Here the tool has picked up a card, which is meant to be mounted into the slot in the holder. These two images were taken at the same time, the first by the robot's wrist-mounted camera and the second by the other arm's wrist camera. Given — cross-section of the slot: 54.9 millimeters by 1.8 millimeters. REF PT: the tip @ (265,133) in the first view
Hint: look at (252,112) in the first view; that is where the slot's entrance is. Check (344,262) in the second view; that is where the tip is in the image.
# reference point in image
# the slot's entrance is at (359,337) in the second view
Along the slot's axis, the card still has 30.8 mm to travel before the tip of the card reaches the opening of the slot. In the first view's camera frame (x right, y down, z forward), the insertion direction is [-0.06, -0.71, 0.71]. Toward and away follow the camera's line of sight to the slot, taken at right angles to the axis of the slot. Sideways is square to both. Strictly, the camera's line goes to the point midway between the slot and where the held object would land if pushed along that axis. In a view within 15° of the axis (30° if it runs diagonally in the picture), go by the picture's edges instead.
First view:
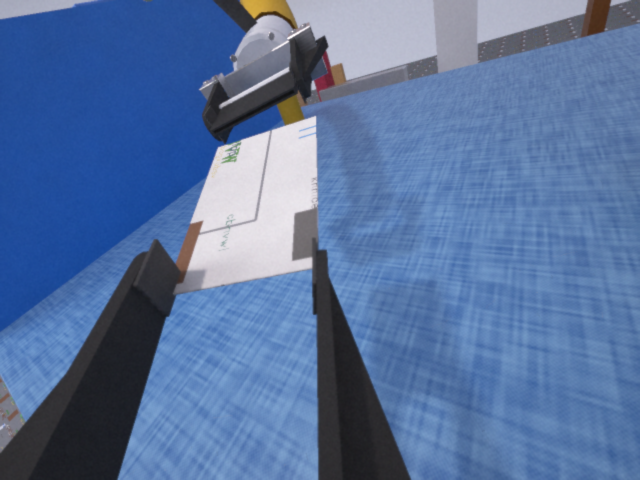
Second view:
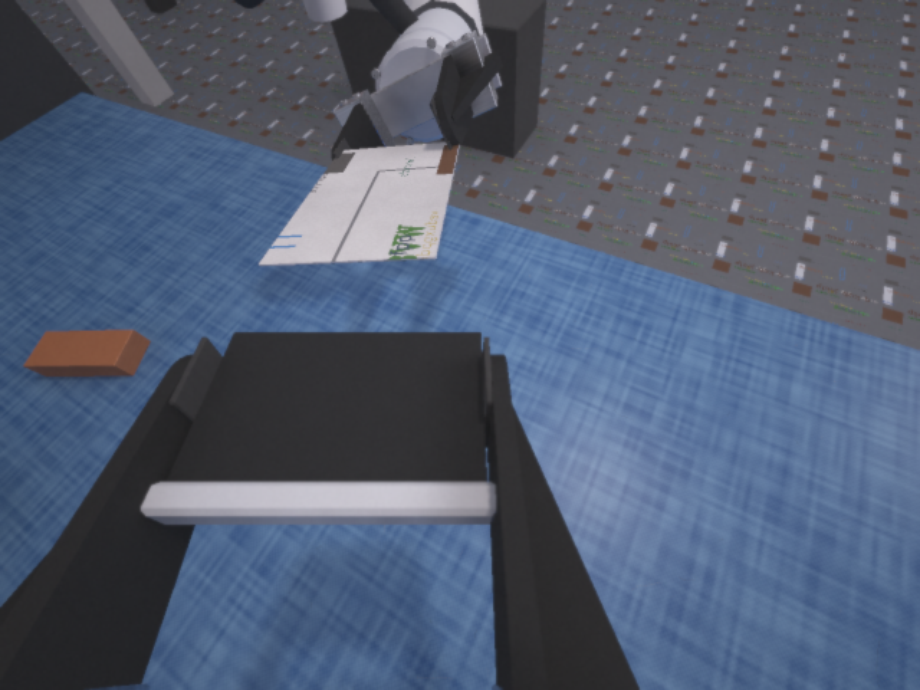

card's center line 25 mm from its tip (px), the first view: (259,163)
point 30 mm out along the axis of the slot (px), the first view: (245,135)
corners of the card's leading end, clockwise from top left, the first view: (220,146), (313,116), (313,118), (221,148)
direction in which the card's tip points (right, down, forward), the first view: [-0.02, -0.78, 0.62]
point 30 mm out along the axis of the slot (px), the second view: (376,255)
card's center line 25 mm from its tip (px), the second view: (365,218)
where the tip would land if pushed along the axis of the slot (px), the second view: (322,345)
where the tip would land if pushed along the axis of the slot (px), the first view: (269,110)
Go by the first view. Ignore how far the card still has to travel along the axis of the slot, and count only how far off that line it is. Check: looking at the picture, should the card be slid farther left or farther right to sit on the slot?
Farther left
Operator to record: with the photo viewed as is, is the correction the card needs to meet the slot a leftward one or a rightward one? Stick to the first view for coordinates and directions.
Leftward
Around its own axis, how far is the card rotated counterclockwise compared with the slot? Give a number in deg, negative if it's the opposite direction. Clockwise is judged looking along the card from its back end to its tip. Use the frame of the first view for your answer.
-6
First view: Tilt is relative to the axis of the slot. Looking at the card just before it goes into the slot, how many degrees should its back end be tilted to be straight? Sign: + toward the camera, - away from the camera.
+7°
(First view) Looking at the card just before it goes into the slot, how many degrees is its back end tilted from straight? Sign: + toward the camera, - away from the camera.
-7°
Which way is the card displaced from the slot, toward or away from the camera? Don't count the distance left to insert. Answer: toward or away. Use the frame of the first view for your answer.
toward
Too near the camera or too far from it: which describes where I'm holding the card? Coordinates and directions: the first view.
Too near the camera.
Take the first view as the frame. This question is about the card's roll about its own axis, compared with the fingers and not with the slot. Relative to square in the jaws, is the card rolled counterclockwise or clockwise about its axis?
counterclockwise
